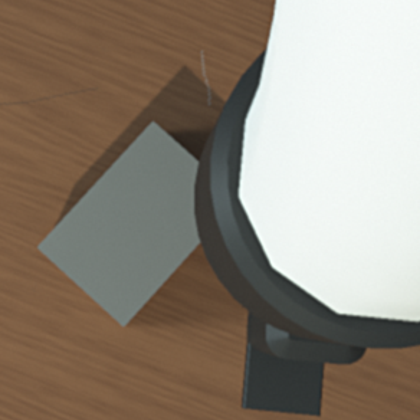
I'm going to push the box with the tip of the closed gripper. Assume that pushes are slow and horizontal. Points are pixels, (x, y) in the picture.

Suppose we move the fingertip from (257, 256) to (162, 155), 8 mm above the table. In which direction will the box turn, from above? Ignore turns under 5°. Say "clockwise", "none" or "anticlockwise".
anticlockwise
